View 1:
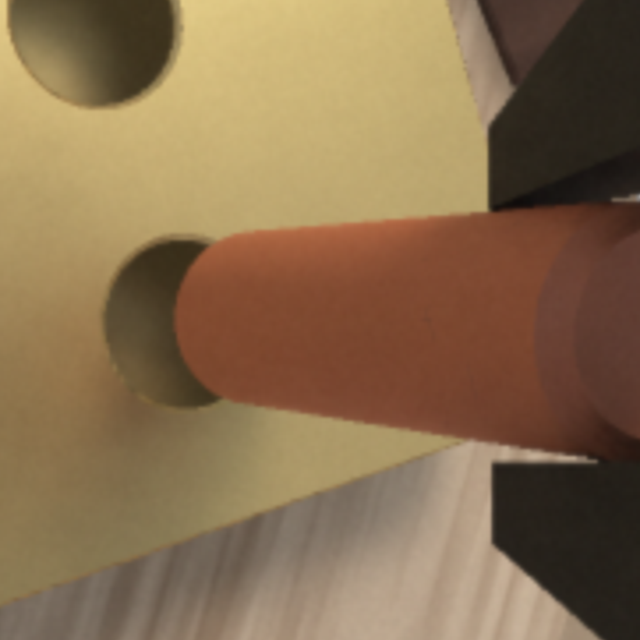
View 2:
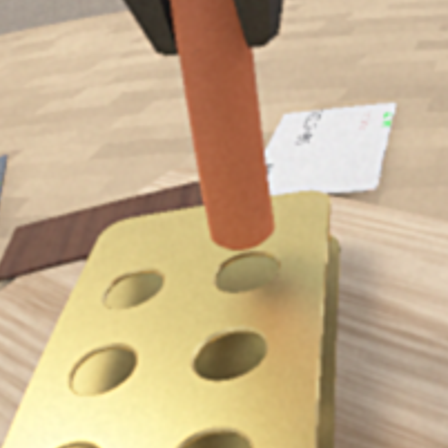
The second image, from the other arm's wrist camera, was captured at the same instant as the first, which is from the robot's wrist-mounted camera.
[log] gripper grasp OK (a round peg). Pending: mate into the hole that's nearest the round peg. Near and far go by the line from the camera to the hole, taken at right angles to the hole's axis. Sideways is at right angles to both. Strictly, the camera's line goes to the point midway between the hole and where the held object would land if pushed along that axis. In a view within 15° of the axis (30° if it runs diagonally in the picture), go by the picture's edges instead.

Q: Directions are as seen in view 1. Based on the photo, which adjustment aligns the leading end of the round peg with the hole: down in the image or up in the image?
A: Up
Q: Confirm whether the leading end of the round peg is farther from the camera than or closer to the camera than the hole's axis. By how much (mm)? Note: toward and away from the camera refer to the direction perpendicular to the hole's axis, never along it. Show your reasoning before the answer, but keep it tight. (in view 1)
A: View 1: leading end at (249, 318), hole at (187, 323)
View 2: leading end at (243, 235), hole at (245, 271)
Let g be the gap along the axis, d the offset away from view 1's camera, and s the offset downward in view 1
s ≈ 1.0 mm
In view 1 it looks 7.0 mm out along the axis: 0.35 g + 0.94 d - 0.01 s = 7.0
In view 2 it looks 10.1 mm out along the axis: 0.85 g + 0.49 d - 0.19 s = 10.1
Solving: g = 9.9 mm, d = 3.8 mm
Answer: Farther, 3.8 mm
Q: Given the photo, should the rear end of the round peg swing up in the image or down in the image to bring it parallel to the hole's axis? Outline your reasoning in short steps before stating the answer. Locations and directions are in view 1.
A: Leading end at (249, 318)
50 mm back along its center line: (472, 326)
If it were straight, that would be at (463, 270)
The difference has a component of 56.5 px down in the image
At about 11.55 px/mm, that's 56.5 / 11.55 = 4.9 mm
Its rear end leans asin(4.9 / 50) = 6° that way, so its leading end points up in the image
Answer: Up
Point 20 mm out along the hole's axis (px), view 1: (249, 309)
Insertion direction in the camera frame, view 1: [-0.33, 0.01, 0.95]
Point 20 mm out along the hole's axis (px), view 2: (229, 213)
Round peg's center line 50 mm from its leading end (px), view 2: (218, 75)
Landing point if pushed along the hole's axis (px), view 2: (251, 263)
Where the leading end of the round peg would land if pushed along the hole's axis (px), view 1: (218, 324)
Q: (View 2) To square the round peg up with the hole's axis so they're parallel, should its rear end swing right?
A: No
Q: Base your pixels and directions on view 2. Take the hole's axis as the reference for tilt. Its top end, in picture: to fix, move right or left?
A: left
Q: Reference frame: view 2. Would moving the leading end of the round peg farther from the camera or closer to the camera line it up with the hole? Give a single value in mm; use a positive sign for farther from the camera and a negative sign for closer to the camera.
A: -3.3
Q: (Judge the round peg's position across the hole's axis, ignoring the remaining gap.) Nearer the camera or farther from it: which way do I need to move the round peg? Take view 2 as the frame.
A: Nearer the camera.
